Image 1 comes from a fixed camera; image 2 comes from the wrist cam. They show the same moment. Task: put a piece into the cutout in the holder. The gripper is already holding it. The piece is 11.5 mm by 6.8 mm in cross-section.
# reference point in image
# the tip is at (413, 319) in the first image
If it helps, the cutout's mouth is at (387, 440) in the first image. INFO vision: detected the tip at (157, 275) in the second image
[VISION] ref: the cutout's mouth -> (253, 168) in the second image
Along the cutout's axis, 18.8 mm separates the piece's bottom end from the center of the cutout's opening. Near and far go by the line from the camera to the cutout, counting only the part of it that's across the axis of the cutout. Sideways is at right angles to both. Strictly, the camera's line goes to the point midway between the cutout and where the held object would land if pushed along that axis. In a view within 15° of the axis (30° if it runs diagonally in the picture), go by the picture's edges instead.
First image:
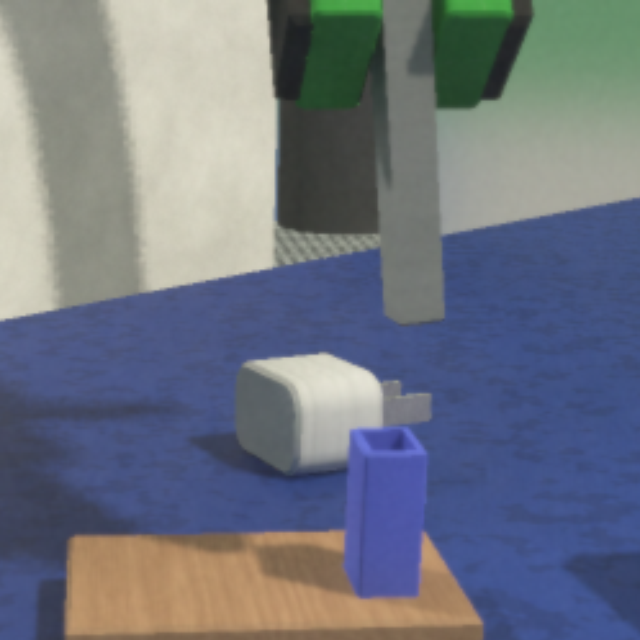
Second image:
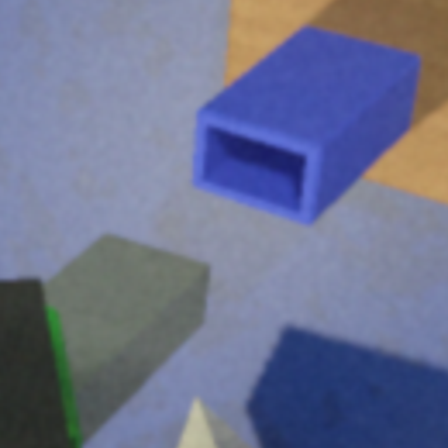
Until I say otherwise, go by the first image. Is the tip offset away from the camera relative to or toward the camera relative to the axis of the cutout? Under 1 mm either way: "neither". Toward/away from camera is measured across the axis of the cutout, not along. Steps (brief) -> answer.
The first image: tip at (413, 319), cutout at (387, 440)
The second image: tip at (157, 275), cutout at (253, 168)
Let g be the gap along the axis, d the offset away from the first image's camera, and s the offset to the right in the first image
s ≈ 2.9 mm
In the first image it looks 18.2 mm out along the axis: 0.96 g + 0.27 d = 18.2
In the second image it looks 1.7 mm across the axis (down is positive): 0.91 d + 0.41 s = 1.7
Solving: g = 18.8 mm, d = 0.6 mm
Answer: neither

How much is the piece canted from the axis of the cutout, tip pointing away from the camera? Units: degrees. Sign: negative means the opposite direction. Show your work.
If it were straight, the piece would be seen about 79° from end-on
It's seen about 82° from end-on
Its back end leans 82 - 79 = 3° away from the camera, so its tip points toward the camera
Answer: -3

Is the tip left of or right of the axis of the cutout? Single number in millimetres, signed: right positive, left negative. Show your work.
Tip at (413, 319), cutout at (387, 440)
Gap along the axis ≈ 18.8 mm
Pushed straight in, it lands at (406, 439)
Its miss has a component of 18.9 px right
Scale that way ≈ 6.44 px/mm
Offset = 18.9 / 6.44 = 2.9 mm
Answer: 2.9
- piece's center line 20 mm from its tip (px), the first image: (407, 183)
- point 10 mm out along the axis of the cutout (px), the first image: (391, 377)
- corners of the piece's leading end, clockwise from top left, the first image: (388, 317), (425, 313), (440, 322), (402, 326)
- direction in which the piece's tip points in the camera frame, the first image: [0.09, 0.94, 0.32]
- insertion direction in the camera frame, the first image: [-0.01, 0.92, 0.39]
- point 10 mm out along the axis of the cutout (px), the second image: (204, 211)
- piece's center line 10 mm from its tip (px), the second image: (108, 319)
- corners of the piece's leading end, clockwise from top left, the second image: (112, 235), (208, 265), (202, 316), (108, 286)
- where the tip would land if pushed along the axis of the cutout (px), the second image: (250, 192)

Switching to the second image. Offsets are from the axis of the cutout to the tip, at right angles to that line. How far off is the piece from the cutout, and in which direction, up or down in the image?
1.7 mm down

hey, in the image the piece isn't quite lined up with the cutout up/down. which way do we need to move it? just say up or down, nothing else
up
